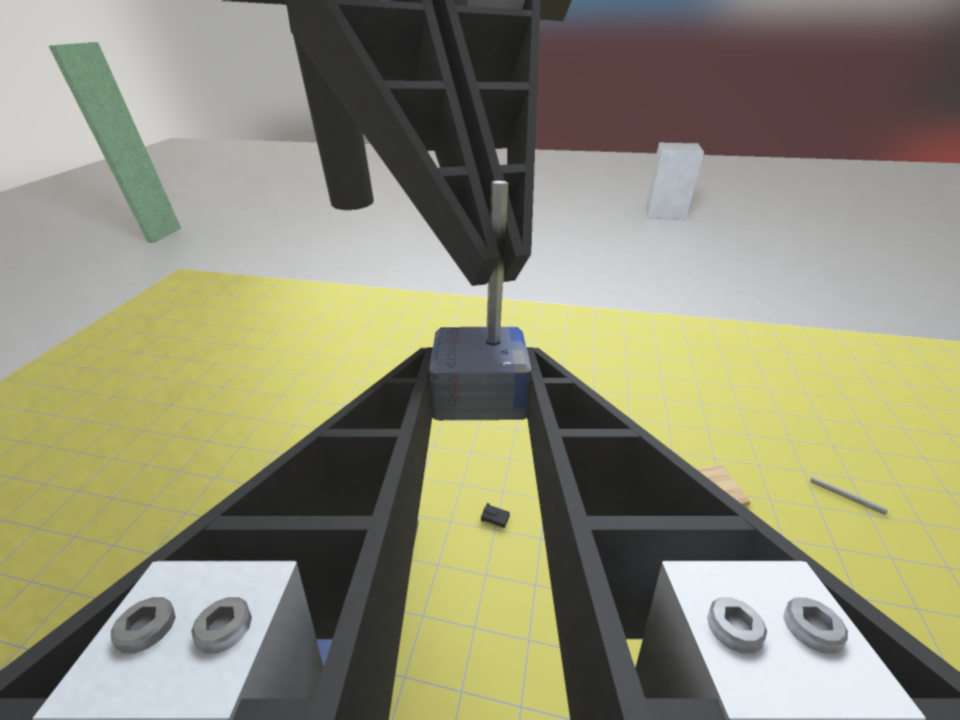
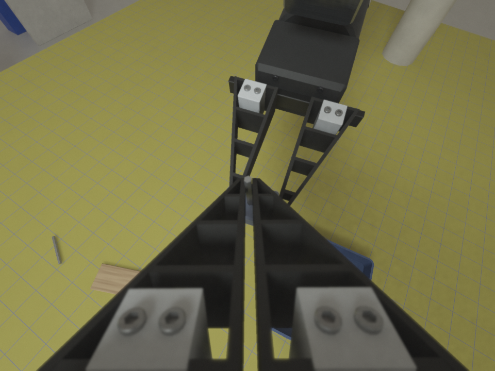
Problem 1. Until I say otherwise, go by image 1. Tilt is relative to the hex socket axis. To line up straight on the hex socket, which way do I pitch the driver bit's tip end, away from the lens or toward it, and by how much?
Away from the lens, 1.6°
